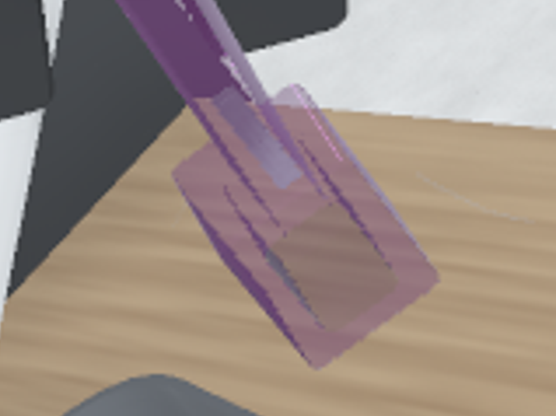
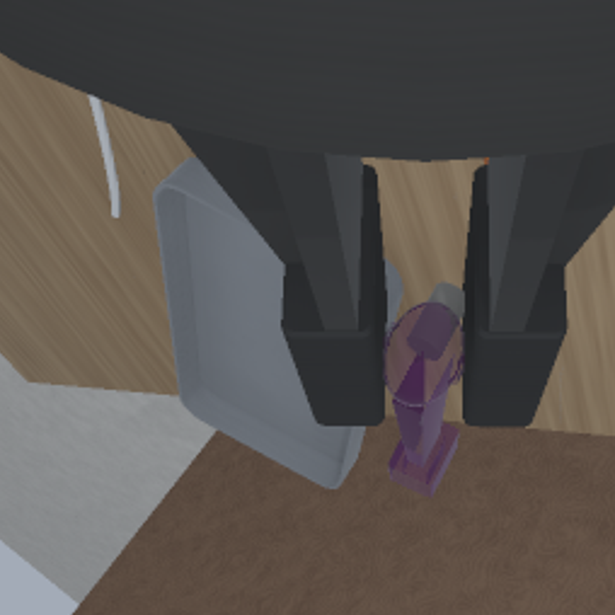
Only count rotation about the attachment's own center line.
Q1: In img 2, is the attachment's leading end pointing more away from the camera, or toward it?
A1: Away
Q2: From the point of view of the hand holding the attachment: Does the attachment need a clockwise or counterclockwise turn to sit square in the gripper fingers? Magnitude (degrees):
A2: Counterclockwise, 25.6°
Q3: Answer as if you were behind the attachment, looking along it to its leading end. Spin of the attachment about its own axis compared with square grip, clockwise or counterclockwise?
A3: Clockwise
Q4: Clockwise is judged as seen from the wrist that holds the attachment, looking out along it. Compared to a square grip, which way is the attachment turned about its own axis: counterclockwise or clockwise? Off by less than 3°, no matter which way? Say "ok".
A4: Clockwise
